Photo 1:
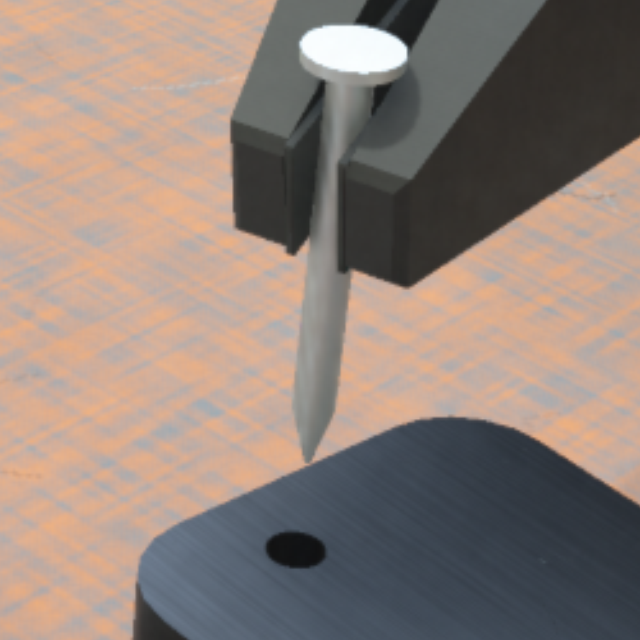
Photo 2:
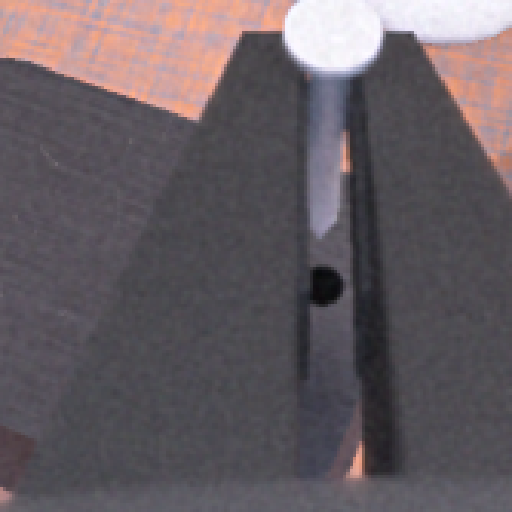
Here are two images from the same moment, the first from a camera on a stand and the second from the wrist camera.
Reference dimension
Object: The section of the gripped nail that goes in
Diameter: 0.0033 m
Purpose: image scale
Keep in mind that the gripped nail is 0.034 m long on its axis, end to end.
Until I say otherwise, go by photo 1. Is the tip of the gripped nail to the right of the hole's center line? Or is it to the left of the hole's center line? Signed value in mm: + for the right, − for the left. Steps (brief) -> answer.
Tip at (307, 461), hole at (295, 549)
Gap along the axis ≈ 9.2 mm
Pushed straight in, it lands at (296, 560)
Its miss has a component of 1.7 px to the right
Scale that way ≈ 12.97 px/mm
Offset = 1.7 / 12.97 = 0.1 mm
Final answer: 0.1
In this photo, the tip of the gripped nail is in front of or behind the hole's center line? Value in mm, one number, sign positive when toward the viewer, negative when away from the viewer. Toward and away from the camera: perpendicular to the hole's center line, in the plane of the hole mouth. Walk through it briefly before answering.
Photo 1: tip at (307, 461), hole at (295, 549)
Photo 2: tip at (318, 236), hole at (322, 285)
Let g be the gap along the axis, d the offset away from photo 1's camera, and s the offset to the right in photo 1
s ≈ 0.1 mm
In photo 1 it looks 6.7 mm out along the axis: 0.8 g + 0.59 d = 6.7
In photo 2 it looks 4.8 mm out along the axis: 0.41 g - 0.81 d - 0.42 s = 4.8
Solving: g = 9.3 mm, d = -1.3 mm
Final answer: 1.3
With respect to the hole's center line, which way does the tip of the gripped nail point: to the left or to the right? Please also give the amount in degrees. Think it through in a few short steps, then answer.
Tip at (307, 461)
30 mm back along its center line: (347, 103)
If it were straight, that would be at (347, 103)
The difference has a component of 0.0 px to the right
At about 14.6 px/mm, that's 0.0 / 14.6 = 0.0 mm
Its rear end leans asin(0.0 / 30) = 0° that way
Final answer: 0°
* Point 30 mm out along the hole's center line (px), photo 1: (333, 211)
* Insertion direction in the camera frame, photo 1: [-0.07, 0.83, 0.55]
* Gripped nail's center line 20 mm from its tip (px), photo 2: (326, 129)
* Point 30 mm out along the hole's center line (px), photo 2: (334, 137)
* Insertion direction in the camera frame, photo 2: [-0.02, 0.58, 0.81]
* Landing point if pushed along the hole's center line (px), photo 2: (315, 275)
